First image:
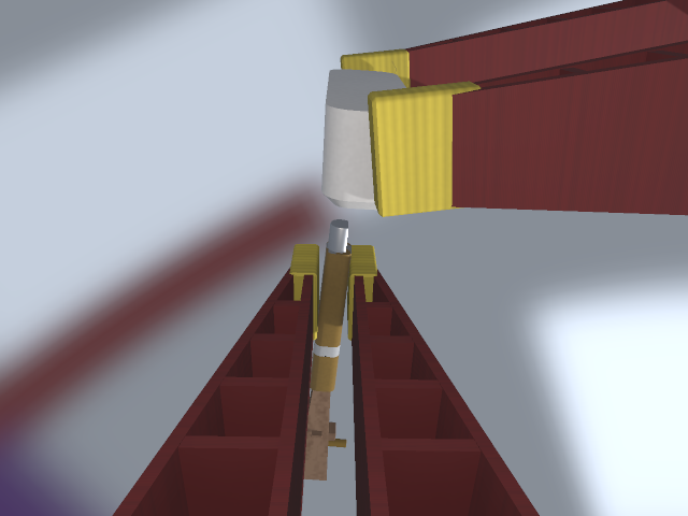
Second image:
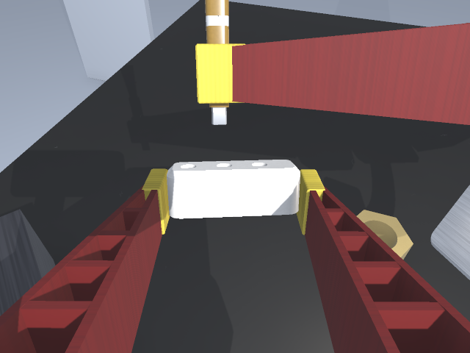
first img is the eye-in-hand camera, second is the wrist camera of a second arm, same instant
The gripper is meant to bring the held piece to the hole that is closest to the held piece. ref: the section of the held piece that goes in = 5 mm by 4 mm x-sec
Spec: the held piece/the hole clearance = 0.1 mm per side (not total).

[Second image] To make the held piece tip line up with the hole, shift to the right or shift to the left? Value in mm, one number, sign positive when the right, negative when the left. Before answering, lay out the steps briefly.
Leading end at (219, 124), hole at (224, 165)
Gap along the axis ≈ 13.6 mm
Pushed straight in, it lands at (220, 163)
Its miss has a component of 3.9 px to the left
Scale that way ≈ 2.89 px/mm
Offset = 3.9 / 2.89 = 1.3 mm
Final answer: 1.3
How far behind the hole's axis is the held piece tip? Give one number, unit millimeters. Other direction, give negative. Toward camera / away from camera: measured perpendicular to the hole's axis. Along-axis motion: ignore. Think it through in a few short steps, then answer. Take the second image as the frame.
The second image: leading end at (219, 124), hole at (224, 165)
The first image: leading end at (341, 223), hole at (362, 165)
Let g be the gap along the axis, d the offset away from the second image's camera, and s the offset to the right in the second image
s ≈ -1.4 mm
In the second image it looks 14.0 mm out along the axis: 0.96 g + 0.28 d = 14.0
In the first image it looks -3.3 mm across the axis (right is positive): -1.0 d + 0.1 s = -3.3
Solving: g = 13.7 mm, d = 3.2 mm
Final answer: 3.2
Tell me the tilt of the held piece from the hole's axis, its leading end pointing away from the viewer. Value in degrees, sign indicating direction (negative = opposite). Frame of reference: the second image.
-3
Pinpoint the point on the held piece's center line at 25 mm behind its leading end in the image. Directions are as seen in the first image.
(330, 319)
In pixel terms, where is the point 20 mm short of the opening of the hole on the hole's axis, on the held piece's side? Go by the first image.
(354, 253)
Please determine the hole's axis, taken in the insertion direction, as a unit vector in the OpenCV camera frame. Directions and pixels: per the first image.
[0.06, -0.89, -0.46]
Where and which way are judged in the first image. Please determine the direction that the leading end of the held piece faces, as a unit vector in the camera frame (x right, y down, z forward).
[0.11, -0.88, -0.45]
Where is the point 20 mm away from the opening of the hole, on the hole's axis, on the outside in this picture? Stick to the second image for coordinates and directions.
(223, 106)
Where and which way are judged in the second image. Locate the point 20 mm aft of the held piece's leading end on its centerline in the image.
(218, 62)
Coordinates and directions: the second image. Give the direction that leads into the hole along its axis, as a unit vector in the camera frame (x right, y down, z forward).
[0.01, 0.95, 0.31]
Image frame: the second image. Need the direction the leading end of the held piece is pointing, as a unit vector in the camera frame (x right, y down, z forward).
[0.01, 0.96, 0.26]
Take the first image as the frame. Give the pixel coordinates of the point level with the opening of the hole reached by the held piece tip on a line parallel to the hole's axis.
(345, 163)
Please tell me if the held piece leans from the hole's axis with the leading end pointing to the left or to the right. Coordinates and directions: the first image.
Right
